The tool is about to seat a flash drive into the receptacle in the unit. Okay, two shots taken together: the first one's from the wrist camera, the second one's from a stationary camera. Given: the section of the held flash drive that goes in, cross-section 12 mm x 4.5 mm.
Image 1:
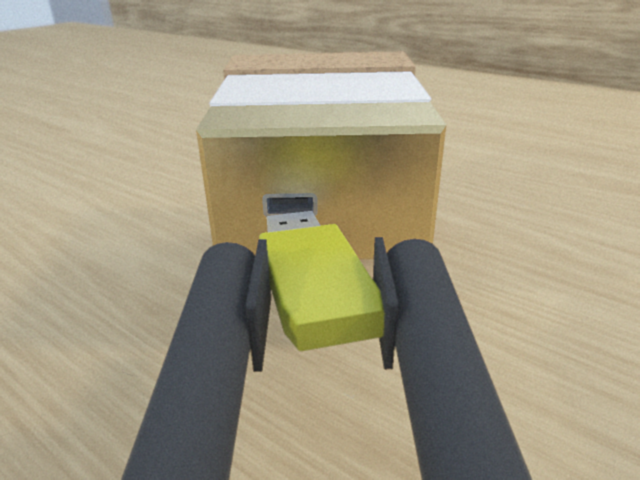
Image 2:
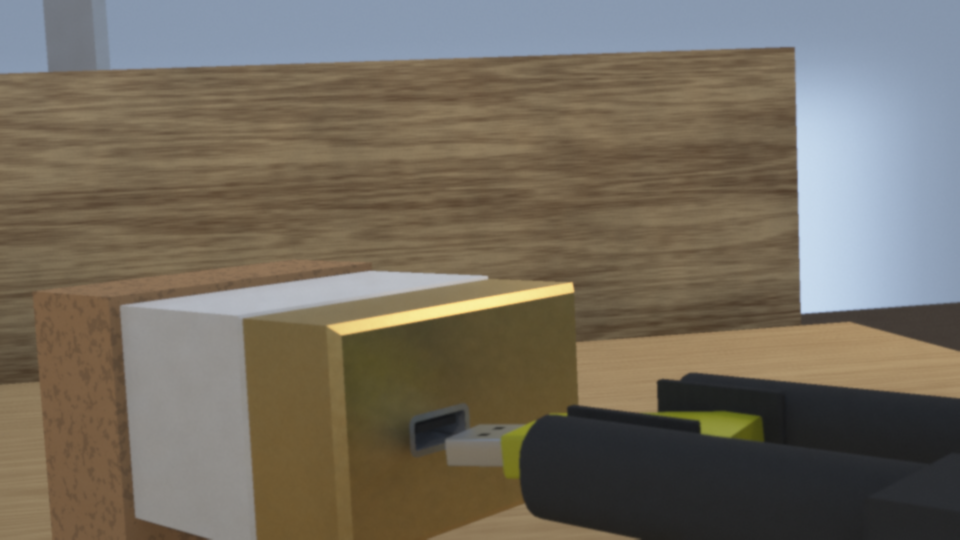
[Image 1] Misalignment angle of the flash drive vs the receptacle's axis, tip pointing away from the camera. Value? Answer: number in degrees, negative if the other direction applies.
6
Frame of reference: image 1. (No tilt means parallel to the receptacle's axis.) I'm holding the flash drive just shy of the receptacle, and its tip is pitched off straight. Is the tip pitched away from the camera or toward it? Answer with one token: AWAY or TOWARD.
AWAY
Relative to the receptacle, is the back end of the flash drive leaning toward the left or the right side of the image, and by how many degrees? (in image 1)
Toward the right side, 13 degrees
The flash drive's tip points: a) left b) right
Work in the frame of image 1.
a
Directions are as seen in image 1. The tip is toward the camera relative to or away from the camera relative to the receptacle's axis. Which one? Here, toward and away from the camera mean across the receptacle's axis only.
Away
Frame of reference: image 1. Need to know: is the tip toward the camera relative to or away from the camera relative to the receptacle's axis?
Away
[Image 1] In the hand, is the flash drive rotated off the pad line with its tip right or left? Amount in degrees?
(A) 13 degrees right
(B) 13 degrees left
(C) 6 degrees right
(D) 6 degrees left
B
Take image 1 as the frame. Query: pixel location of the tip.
(289, 221)
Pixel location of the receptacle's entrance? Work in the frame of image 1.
(290, 205)
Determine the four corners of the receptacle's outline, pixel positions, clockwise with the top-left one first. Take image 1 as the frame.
(266, 197), (313, 196), (313, 213), (267, 214)
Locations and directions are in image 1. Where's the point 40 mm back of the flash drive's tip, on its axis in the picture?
(328, 303)
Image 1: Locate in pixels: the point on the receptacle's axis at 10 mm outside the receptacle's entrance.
(288, 223)
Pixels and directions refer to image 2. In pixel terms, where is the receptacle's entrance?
(440, 429)
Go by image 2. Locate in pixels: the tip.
(463, 444)
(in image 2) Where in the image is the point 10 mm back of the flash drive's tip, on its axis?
(516, 444)
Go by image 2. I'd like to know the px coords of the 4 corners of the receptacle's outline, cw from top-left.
(413, 422), (464, 409), (465, 436), (415, 451)
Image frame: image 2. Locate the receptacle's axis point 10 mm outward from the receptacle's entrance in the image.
(484, 436)
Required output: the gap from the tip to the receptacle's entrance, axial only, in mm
5.1 mm
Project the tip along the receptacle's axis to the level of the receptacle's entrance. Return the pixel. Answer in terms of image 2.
(441, 441)
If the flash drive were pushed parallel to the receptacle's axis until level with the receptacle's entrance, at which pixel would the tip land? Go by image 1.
(290, 212)
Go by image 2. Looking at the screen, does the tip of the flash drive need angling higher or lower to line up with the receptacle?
Higher
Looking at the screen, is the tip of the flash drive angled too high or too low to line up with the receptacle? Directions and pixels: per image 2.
Too low
